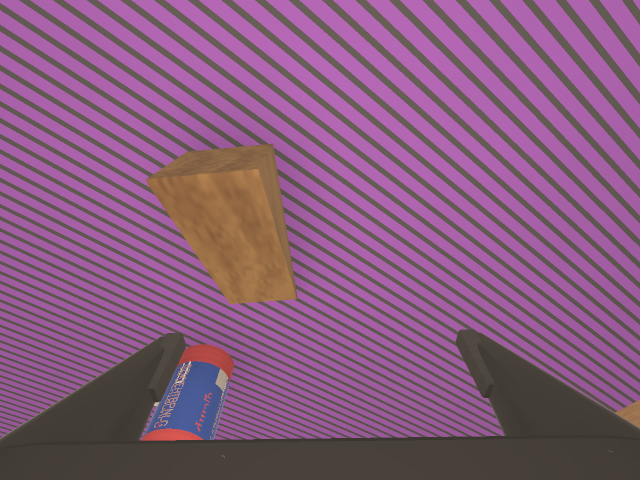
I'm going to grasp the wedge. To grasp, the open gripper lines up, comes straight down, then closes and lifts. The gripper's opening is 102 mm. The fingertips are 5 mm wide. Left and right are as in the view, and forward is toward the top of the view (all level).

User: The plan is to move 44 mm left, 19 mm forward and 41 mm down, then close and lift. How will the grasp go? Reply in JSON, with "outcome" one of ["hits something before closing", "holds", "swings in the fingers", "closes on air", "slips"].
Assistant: {"outcome": "closes on air"}

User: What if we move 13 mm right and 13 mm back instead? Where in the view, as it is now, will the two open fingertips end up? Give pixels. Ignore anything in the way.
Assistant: [225, 362] and [483, 359]

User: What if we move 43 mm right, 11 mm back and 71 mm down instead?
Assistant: [305, 260] and [478, 258]
